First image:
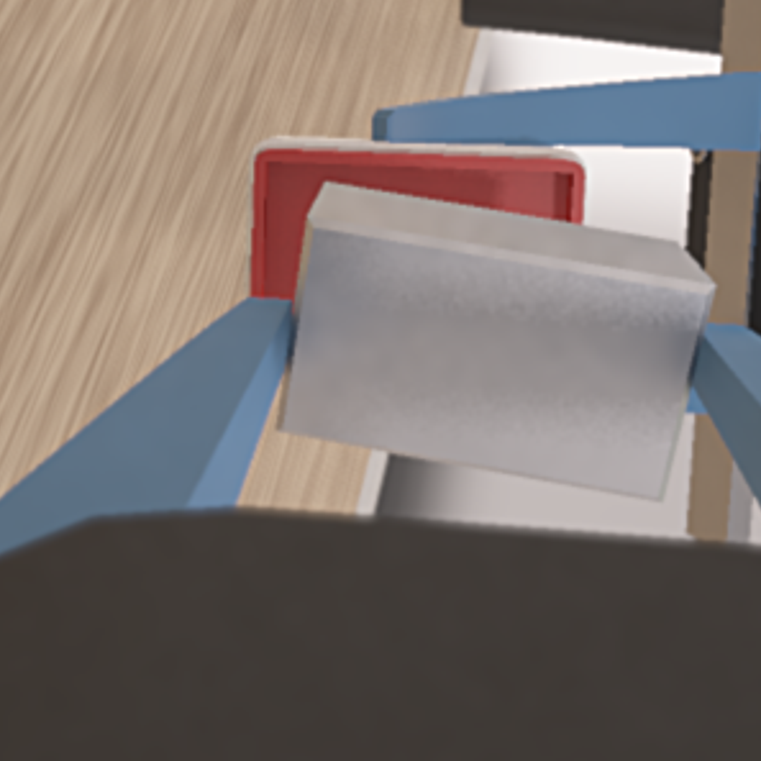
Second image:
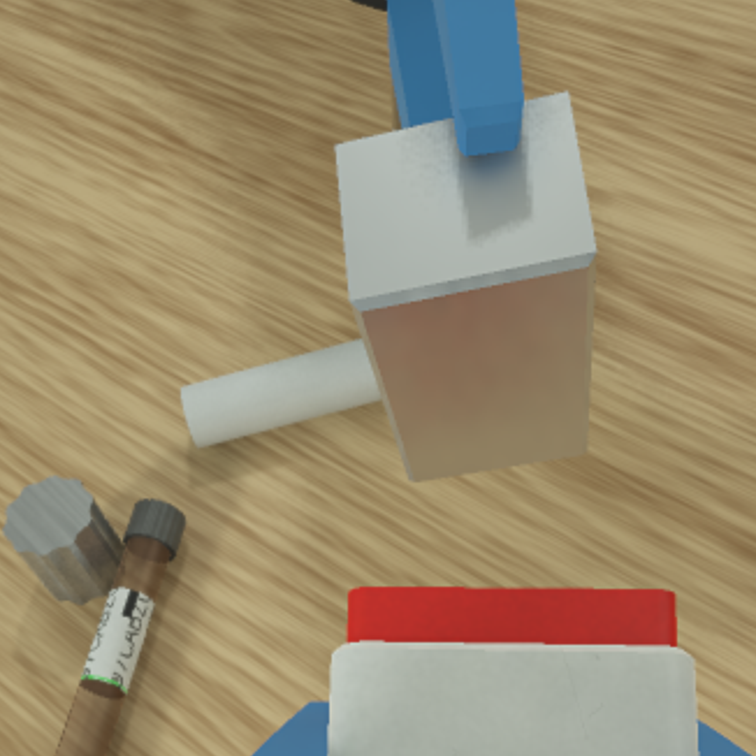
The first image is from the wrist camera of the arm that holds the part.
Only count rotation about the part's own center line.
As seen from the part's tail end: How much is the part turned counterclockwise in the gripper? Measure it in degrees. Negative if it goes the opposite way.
-7.0

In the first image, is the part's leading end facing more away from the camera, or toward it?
Away

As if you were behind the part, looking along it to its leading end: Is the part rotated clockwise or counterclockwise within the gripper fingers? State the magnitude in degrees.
Clockwise, 7.0°

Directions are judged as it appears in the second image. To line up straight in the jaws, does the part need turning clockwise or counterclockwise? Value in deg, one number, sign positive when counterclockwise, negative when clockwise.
-7.0
